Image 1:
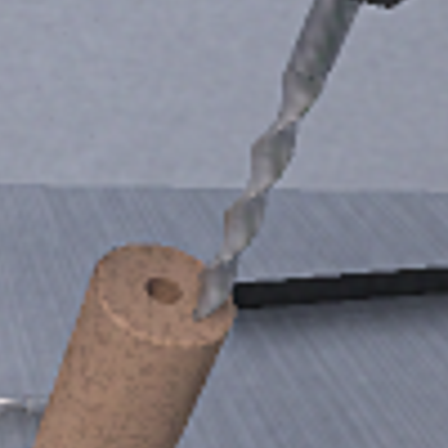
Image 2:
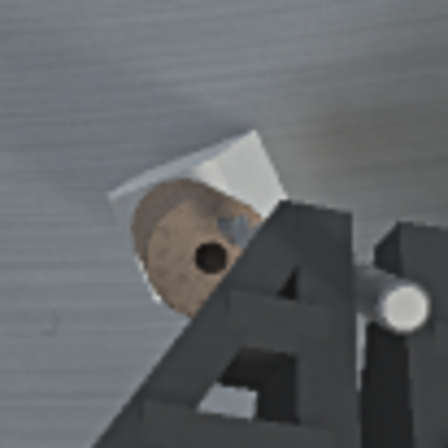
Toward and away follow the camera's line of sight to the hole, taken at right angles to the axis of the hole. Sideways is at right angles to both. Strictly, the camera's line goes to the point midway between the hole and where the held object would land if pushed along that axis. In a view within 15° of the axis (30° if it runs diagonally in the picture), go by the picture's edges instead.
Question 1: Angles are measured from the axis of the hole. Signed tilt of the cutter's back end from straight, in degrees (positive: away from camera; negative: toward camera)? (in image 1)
-4°

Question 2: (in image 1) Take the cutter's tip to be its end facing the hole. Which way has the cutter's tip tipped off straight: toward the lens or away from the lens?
Away from the lens, by 4°.

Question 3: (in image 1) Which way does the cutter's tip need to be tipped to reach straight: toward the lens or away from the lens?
Toward the lens, by 4°.

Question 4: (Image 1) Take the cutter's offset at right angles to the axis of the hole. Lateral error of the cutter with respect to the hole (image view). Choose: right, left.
Right

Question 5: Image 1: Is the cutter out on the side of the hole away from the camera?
No

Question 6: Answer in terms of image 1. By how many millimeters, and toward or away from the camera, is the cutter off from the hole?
1 mm toward the camera.

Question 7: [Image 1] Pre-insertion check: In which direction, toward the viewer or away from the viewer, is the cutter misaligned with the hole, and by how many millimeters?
Toward the viewer, 1 mm
